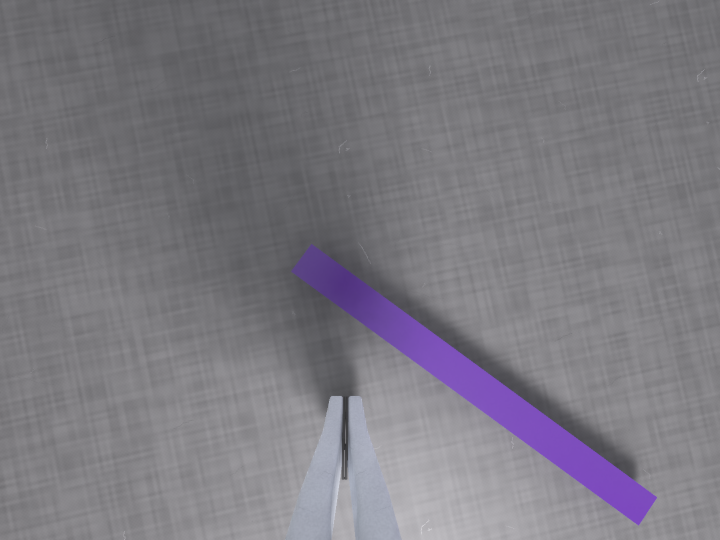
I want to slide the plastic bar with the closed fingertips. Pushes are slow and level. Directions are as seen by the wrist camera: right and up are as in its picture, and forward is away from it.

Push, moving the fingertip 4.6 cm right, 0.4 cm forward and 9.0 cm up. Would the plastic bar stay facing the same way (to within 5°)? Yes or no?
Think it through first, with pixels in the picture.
The push goes from (345, 415) to (432, 241).
In the picture, it goes mostly up.
The center of mass is at (471, 381).
The push's line passes left of the center of mass.
Pushing up, left of the center of mass, turns it clockwise.
Answer: No
